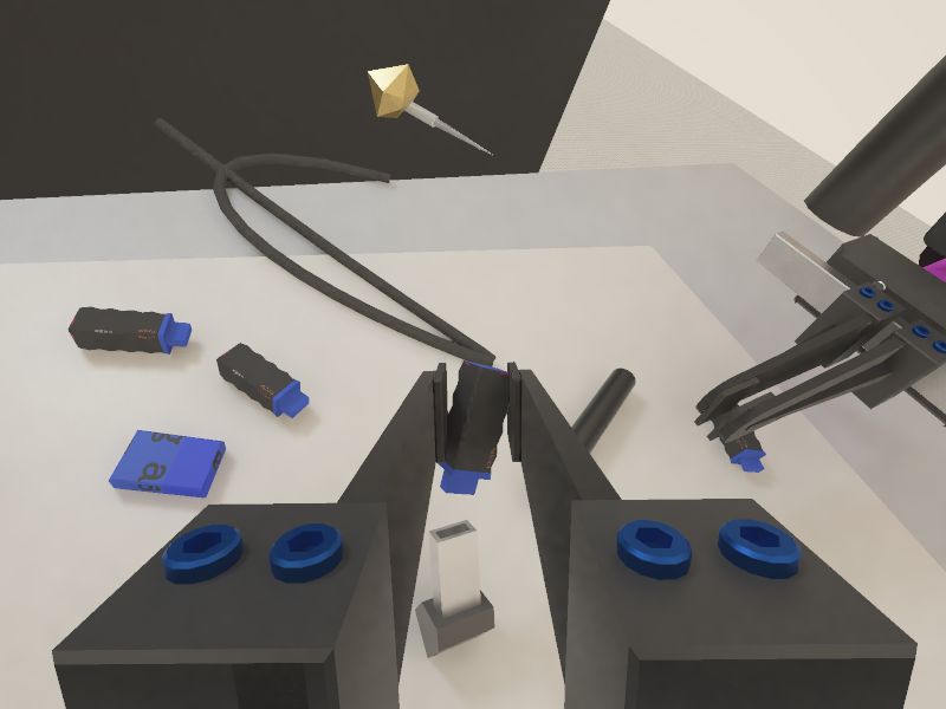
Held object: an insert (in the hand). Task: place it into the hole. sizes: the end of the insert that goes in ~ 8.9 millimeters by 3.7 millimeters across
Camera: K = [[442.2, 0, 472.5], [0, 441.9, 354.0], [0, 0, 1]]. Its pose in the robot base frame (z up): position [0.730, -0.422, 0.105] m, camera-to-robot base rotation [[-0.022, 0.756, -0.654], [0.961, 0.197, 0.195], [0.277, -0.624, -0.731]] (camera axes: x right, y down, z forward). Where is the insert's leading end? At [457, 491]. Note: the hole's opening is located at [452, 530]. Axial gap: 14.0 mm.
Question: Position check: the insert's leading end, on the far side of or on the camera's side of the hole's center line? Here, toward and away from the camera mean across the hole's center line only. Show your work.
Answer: Leading end at [457, 491], hole at [452, 530]
Gap along the axis ≈ 14.0 mm
Pushed straight in, it lands at [459, 539]
Its miss has a component of 9.5 px towards the camera
Scale that way ≈ 2.01 px/mm
Offset = 9.5 / 2.01 = 4.7 mm
Answer: Camera's side

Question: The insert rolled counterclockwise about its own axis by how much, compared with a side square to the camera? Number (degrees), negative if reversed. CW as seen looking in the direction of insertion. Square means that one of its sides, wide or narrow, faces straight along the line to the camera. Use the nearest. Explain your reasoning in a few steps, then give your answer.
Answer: Across its leading end, its midline runs from [442, 490] to [470, 492]
Square to the camera, that would run from [441, 487] to [472, 495]
So it's rolled about 30° counterclockwise
Answer: 30

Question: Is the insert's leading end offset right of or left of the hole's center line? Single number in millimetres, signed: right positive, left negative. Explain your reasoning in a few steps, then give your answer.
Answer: Leading end at [457, 491], hole at [452, 530]
Gap along the axis ≈ 14.0 mm
Pushed straight in, it lands at [459, 539]
Its miss has a component of 6.5 px right
Scale that way ≈ 3.63 px/mm
Offset = 6.5 / 3.63 = 1.8 mm
Answer: 1.8

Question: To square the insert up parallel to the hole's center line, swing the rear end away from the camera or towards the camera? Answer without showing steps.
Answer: Towards

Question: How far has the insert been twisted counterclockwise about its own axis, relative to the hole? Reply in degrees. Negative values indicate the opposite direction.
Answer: 0

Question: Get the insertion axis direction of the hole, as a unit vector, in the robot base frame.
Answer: [0.64, 0.27, -0.72]

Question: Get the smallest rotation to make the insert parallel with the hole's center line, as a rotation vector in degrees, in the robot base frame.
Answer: [13, 4, 13]

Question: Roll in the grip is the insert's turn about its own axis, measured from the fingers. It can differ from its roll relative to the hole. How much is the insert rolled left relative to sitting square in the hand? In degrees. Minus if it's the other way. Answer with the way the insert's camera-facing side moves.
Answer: -28

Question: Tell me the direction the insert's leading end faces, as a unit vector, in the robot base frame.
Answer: [0.72, -0.04, -0.69]

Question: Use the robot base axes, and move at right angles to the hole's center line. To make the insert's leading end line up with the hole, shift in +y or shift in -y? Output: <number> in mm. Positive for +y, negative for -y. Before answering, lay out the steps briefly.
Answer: Move right ≈ -1.8 mm, along [-0.11, 0.96, 0.27]
Move away from the camera ≈ 4.7 mm, along [-0.76, 0.10, -0.65]
y: -1.8 × 0.96 + 4.7 × 0.1 = -1.3 mm
Answer: -1.3

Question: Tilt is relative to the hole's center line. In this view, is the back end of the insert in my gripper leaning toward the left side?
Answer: No
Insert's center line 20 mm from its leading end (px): [475, 418]
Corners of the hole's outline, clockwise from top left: [435, 532], [464, 523], [470, 529], [440, 538]
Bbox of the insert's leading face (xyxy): [440, 487, 473, 495]
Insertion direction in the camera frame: [0.05, 0.99, 0.15]
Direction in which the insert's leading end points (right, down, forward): [-0.25, 0.97, 0.03]
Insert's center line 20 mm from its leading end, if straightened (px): [453, 418]
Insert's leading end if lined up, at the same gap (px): [450, 483]
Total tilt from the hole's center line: 19 deg
